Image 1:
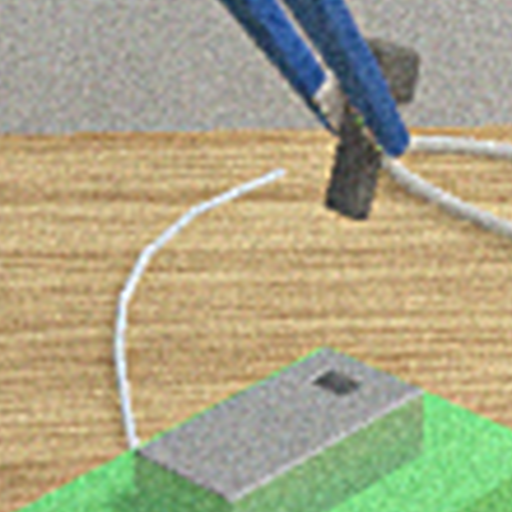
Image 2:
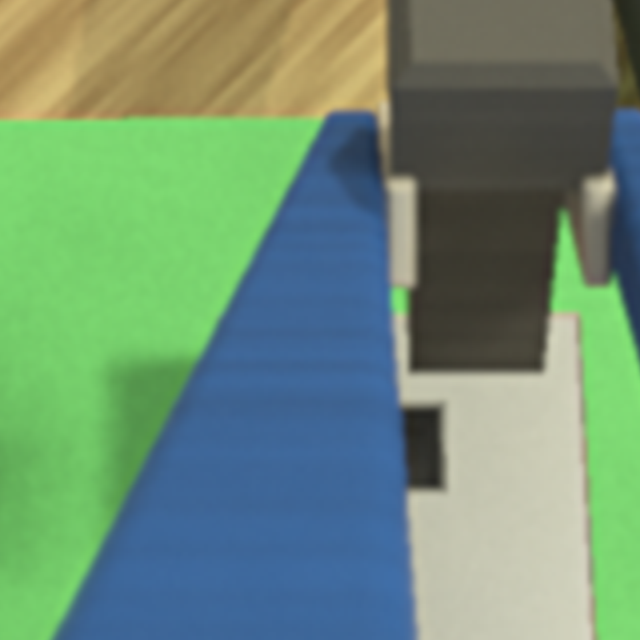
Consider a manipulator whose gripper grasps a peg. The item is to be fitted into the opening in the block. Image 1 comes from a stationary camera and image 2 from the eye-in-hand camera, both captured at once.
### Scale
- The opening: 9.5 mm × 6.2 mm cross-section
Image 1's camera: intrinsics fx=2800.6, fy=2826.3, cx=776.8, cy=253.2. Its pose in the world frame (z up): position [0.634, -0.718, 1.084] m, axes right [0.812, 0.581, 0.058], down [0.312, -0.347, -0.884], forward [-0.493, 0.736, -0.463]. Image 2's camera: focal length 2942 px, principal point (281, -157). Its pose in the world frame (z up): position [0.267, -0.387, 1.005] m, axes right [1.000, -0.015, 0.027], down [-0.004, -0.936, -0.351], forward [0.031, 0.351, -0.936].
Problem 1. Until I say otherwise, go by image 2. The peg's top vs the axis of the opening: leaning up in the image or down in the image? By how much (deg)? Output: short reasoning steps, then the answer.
Bottom at (474, 340)
30 mm back along its center line: (497, 45)
If it were straight, that would be at (525, 228)
The difference has a component of 191.7 px up in the image
At about 18.4 px/mm, that's 191.7 / 18.4 = 10.4 mm
Its top leans asin(10.4 / 30) = 20° that way, so its bottom points down in the image
=> Up, 20°
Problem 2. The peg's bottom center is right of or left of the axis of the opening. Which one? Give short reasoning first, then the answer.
Bottom at (474, 340), opening at (377, 447)
Gap along the axis ≈ 40.1 mm
Pushed straight in, it lands at (426, 444)
Its miss has a component of 48.6 px right
Scale that way ≈ 13.47 px/mm
Offset = 48.6 / 13.47 = 3.6 mm
=> Right
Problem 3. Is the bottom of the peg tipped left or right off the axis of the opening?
Right
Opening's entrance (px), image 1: (335, 382)
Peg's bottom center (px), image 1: (346, 214)
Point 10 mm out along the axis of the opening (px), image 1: (334, 340)
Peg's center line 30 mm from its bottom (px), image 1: (377, 68)
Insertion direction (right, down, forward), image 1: [-0.06, 0.88, 0.46]
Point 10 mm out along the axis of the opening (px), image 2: (386, 425)
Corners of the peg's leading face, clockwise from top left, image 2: (406, 305), (539, 305), (544, 375), (407, 375)
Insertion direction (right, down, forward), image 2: [-0.03, 0.35, 0.94]
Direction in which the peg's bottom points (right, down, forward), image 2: [0.01, 0.65, 0.76]
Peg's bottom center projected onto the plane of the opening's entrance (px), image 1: (348, 387)
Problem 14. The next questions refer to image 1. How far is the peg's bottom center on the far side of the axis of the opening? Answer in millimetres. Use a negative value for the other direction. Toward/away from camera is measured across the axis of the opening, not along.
-2.4
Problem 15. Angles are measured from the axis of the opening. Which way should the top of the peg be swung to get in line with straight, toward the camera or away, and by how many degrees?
Toward the camera, 16°
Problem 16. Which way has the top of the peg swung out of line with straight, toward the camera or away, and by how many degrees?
Away from the camera, 16°
